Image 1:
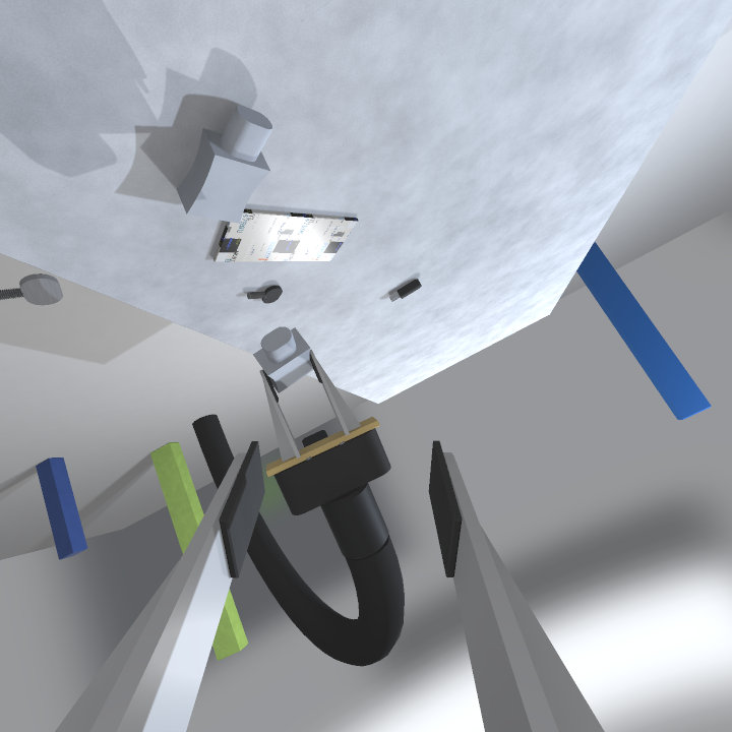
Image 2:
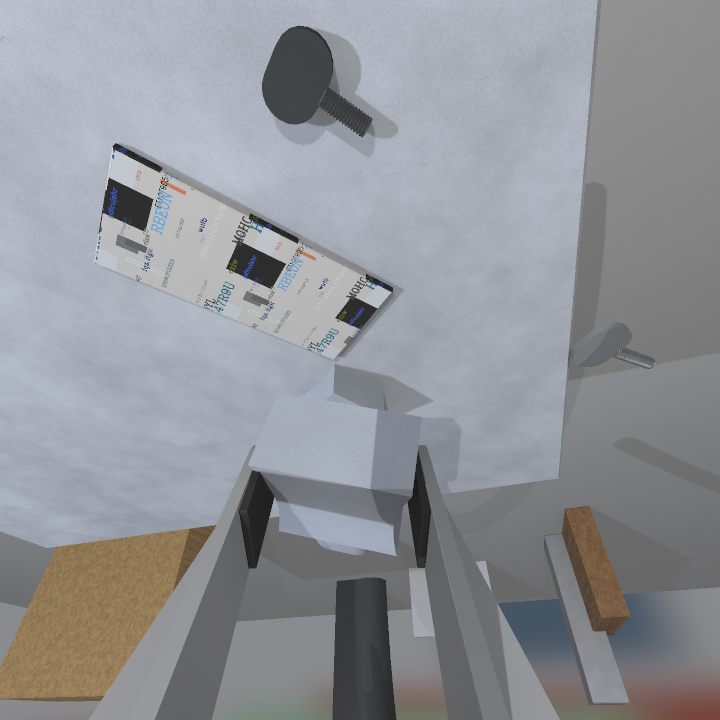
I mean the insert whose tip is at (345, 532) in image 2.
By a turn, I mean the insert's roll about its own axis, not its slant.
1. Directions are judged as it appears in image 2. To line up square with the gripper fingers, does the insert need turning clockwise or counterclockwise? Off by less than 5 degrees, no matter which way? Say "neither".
counterclockwise
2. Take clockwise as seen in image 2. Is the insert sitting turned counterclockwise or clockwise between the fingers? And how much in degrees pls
11.6 degrees clockwise
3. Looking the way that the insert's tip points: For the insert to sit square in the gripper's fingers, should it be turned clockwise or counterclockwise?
counterclockwise
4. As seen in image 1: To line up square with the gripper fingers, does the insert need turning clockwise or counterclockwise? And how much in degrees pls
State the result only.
11.6 degrees clockwise
